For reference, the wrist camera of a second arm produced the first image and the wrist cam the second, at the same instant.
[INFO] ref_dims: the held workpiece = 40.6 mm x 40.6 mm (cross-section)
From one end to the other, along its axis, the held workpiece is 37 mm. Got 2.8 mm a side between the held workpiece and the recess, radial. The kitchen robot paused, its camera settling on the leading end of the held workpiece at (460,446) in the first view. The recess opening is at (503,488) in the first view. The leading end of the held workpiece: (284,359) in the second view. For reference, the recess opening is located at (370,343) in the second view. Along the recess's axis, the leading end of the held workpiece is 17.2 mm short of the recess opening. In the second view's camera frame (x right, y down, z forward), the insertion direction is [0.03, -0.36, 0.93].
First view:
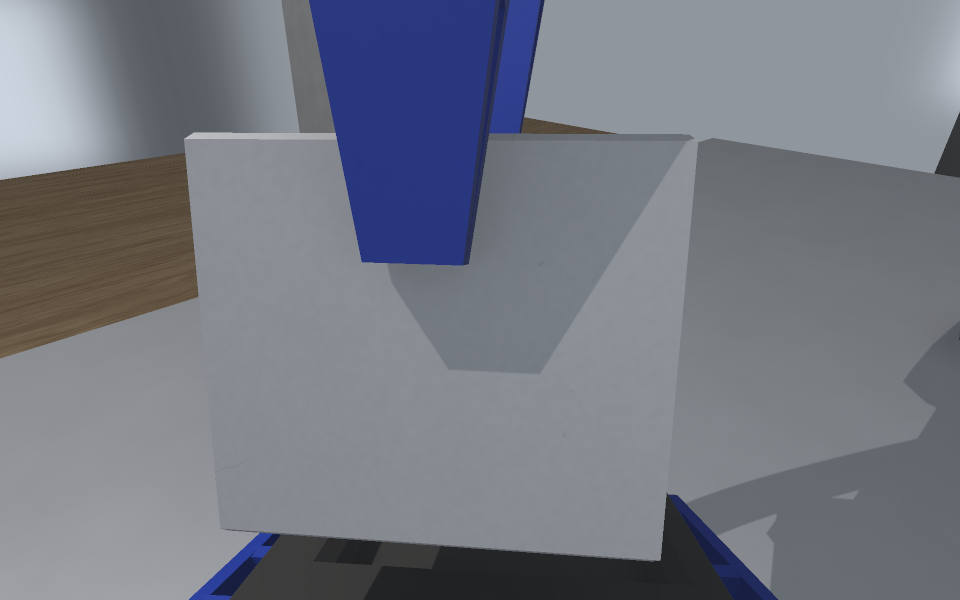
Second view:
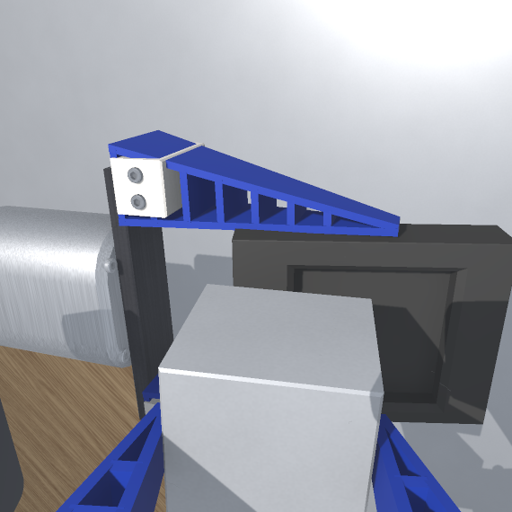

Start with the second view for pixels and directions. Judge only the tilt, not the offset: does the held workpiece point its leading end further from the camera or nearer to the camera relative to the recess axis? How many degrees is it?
further, 1.5°
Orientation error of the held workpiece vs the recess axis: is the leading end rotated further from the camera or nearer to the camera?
further
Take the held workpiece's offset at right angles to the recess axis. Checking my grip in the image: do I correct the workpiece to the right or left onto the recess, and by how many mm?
Right, 24.3 mm
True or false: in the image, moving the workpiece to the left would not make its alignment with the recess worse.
False
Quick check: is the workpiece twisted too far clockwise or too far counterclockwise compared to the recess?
clockwise
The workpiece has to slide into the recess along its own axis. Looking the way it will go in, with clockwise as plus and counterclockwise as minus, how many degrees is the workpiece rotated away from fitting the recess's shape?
+1.8°
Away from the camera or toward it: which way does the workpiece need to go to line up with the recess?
away
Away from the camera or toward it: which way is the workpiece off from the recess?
toward
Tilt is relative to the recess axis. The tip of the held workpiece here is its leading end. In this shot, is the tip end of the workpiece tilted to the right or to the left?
It's tilted to the right.
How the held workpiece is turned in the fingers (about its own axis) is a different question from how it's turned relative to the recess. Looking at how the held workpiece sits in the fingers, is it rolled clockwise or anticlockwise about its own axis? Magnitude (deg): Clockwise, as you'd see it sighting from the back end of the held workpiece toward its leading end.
0.0°
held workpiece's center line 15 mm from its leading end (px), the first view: (461,333)
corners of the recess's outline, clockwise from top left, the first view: (401,436), (611,446), (674,575), (332,553)
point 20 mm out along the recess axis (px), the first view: (507,378)
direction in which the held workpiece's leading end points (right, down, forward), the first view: [-0.01, 0.98, 0.20]
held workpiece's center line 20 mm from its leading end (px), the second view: (274,411)
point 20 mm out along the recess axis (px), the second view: (382,386)
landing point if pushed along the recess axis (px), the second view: (284,325)
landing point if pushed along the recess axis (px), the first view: (457,572)
